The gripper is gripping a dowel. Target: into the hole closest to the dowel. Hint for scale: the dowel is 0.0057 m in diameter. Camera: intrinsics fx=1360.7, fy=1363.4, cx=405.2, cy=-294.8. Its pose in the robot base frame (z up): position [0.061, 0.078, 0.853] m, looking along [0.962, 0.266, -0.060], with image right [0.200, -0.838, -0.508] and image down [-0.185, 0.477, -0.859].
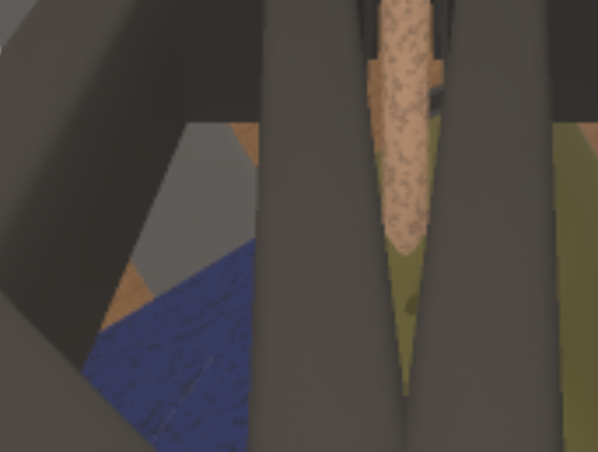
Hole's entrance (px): (425, 297)
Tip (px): (405, 250)
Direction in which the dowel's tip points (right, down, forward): [0.00, 0.96, 0.29]
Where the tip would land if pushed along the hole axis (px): (425, 283)
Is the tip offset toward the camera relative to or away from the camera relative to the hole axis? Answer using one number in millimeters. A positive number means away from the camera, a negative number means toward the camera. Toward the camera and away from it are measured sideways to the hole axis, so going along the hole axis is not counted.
3
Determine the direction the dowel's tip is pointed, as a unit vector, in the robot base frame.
[0.10, 0.53, -0.84]
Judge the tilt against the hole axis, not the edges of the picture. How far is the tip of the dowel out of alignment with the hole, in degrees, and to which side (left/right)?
25 degrees, left
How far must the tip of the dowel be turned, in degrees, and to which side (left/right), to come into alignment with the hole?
25 degrees, right
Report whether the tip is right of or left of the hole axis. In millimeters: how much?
1 mm right
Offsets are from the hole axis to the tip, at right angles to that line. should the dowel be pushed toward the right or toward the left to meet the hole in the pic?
toward the left
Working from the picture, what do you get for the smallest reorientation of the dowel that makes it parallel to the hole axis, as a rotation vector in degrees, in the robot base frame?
[-32, 6, 0]
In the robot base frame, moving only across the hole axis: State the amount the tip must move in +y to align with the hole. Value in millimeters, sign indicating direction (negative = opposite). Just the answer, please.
-1
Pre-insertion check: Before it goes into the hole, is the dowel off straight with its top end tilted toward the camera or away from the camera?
Its top end is tilted 22° toward the camera.
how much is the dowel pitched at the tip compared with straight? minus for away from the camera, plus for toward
-22°
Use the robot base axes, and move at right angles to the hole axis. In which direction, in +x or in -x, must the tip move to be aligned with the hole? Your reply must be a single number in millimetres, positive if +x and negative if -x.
-3
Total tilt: 33°
